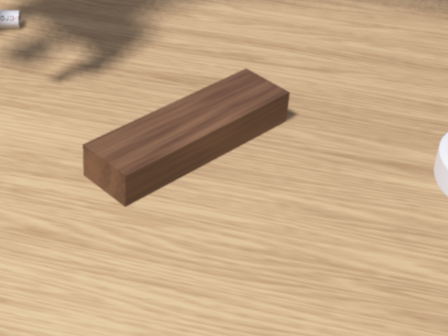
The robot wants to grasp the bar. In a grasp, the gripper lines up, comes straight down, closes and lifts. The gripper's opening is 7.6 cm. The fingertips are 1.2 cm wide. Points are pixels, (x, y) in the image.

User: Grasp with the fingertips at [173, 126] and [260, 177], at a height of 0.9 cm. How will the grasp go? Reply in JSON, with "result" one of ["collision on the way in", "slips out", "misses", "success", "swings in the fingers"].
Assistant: {"result": "collision on the way in"}
